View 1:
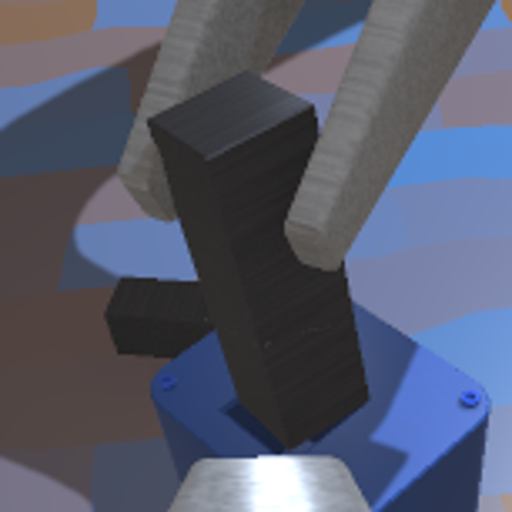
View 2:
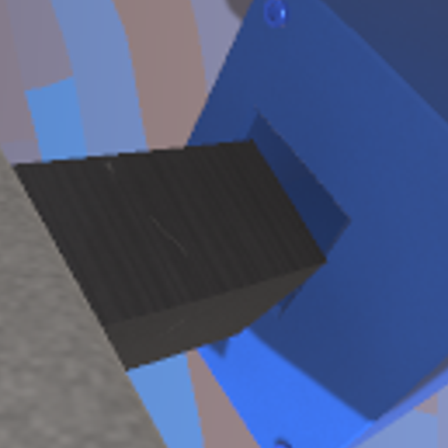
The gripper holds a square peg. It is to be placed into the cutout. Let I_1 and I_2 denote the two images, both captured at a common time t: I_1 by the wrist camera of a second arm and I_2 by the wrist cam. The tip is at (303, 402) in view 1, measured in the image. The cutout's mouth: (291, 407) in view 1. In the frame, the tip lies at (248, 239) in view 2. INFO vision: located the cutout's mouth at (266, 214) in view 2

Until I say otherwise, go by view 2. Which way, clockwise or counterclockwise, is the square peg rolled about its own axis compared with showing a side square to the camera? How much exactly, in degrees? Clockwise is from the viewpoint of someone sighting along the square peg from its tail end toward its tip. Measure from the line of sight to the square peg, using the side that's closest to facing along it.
counterclockwise, 23.5°
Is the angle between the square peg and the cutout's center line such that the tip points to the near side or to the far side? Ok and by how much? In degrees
far side, 7.5°
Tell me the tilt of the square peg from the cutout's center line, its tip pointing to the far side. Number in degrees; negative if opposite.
7.5
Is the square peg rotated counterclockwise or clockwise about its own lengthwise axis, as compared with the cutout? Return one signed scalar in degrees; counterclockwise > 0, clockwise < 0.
-8.3
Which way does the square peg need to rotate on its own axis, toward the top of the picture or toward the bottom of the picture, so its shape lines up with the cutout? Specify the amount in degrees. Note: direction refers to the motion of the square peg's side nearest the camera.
up, 8.3°
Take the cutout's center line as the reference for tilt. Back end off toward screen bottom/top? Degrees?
Toward screen top, 4.2°
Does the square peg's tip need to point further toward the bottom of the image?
No
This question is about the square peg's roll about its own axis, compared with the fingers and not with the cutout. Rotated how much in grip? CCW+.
-27.1°
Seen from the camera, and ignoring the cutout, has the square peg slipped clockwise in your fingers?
Yes
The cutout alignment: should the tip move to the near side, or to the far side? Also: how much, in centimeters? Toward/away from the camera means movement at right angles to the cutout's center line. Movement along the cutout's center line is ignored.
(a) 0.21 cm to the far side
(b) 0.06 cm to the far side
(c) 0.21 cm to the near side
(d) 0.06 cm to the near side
c
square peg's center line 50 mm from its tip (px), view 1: (250, 197)
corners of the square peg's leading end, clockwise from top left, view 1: (239, 403), (315, 356), (370, 401), (290, 452)
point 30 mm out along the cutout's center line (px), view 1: (276, 306)
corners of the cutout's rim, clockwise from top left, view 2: (253, 113), (344, 220), (276, 311), (201, 209)
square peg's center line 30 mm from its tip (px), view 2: (87, 275)
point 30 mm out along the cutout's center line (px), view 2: (98, 269)
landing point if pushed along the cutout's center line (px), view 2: (263, 234)
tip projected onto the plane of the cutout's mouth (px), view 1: (304, 411)
